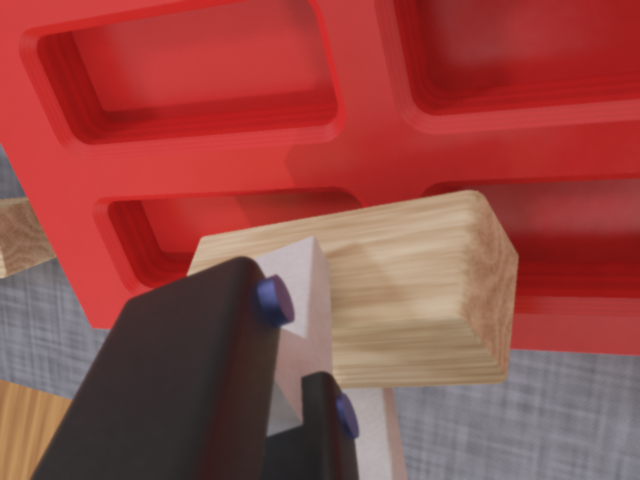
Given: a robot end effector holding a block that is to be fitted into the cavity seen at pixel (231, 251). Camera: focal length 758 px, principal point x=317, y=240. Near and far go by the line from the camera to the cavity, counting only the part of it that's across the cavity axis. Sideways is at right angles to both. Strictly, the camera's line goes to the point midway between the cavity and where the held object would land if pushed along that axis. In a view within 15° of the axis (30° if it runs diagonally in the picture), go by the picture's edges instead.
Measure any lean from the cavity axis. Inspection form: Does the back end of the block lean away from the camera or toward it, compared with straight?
The back end leans 14.0° away from the camera.
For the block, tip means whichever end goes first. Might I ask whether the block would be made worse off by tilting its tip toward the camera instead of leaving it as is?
Yes
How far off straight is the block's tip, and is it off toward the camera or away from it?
14.0°, toward the camera
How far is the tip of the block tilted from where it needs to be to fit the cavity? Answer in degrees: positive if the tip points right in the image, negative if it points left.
-15.4°
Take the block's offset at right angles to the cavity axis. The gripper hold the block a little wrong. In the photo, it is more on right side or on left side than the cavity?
Right side
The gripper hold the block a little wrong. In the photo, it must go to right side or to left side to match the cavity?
Left side
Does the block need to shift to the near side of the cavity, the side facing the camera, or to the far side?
far
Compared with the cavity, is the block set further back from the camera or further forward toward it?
Further forward
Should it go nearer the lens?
No
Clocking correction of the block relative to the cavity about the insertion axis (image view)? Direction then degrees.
CW 9.6 deg
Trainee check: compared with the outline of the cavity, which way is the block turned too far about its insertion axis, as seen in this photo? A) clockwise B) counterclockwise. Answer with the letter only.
B
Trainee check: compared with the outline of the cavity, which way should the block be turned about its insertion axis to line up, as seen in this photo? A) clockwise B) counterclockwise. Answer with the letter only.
A
